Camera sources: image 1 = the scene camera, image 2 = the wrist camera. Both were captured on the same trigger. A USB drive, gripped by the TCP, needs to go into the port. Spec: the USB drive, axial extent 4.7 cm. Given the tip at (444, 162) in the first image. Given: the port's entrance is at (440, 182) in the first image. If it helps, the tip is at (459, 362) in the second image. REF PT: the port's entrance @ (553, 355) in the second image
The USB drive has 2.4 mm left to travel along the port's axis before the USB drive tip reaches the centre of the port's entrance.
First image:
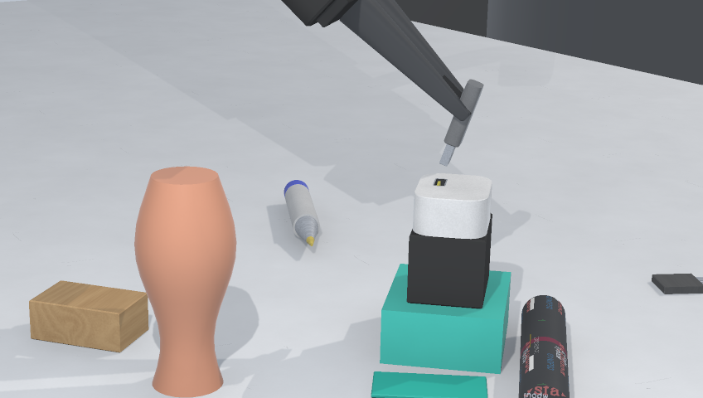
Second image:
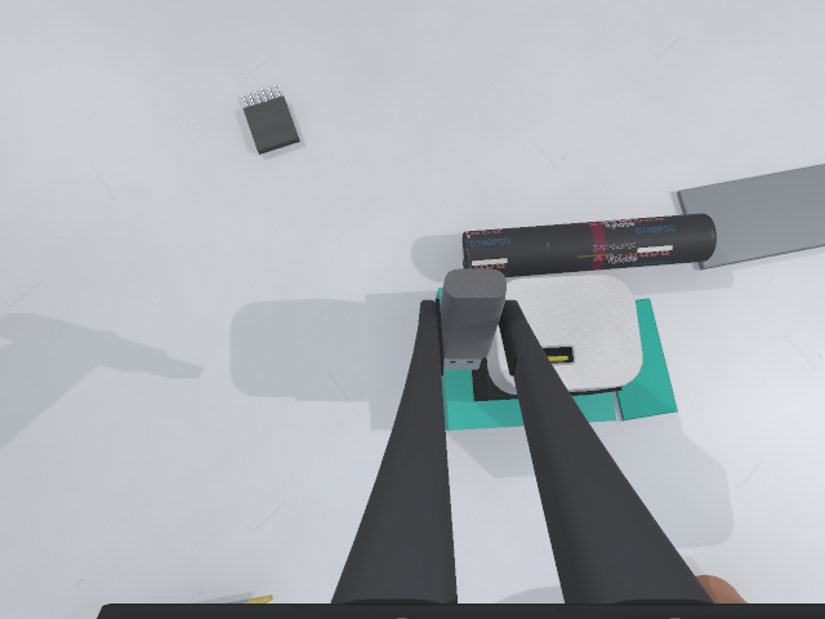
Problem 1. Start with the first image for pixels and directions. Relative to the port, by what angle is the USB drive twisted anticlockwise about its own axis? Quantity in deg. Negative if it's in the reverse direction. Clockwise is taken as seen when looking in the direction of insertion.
-4
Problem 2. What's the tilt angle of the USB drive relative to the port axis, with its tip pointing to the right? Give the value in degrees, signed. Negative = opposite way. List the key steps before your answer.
Tip at (444, 162)
30 mm back along its center line: (464, 112)
If it were straight, that would be at (446, 108)
The difference has a component of 17.6 px to the right
At about 1.88 px/mm, that's 17.6 / 1.88 = 9.4 mm
Its rear end leans asin(9.4 / 30) = 18° that way, so its tip points to the left
=> -18
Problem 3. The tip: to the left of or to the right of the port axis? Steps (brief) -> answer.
Tip at (444, 162), port at (440, 182)
Gap along the axis ≈ 2.4 mm
Pushed straight in, it lands at (444, 166)
Its miss has a component of 3.5 px to the right
Scale that way ≈ 1.89 px/mm
Offset = 3.5 / 1.89 = 1.9 mm
=> right
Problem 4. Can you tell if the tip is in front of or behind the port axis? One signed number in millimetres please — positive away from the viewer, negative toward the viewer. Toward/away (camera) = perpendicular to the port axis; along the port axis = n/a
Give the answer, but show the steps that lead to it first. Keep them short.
The first image: tip at (444, 162), port at (440, 182)
The second image: tip at (459, 362), port at (553, 355)
Let g be the gap along the axis, d the offset away from the first image's camera, and s the offset to the right in the first image
s ≈ 1.8 mm
In the first image it looks 10.8 mm out along the axis: 0.96 g + 0.27 d = 10.8
In the second image it looks -27.5 mm out along the axis: 0.31 g - 0.93 d + 0.22 s = -27.5
Solving: g = 2.6 mm, d = 30.9 mm
=> 30.9
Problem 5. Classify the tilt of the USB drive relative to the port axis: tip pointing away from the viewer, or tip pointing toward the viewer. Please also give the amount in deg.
away, 1°
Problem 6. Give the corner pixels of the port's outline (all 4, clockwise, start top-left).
(436, 178), (446, 179), (444, 186), (433, 185)
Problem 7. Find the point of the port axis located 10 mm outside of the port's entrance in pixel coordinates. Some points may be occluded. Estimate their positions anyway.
(441, 163)
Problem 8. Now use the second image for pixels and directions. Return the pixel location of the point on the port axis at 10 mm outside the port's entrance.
(563, 351)
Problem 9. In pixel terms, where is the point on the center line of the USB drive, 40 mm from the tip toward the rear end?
(472, 297)
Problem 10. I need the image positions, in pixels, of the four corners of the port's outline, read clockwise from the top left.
(533, 348), (572, 346), (573, 362), (535, 364)
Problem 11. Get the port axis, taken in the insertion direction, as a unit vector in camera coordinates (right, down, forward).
[-0.03, 0.19, 0.98]
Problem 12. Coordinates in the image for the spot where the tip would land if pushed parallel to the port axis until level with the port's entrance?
(458, 363)
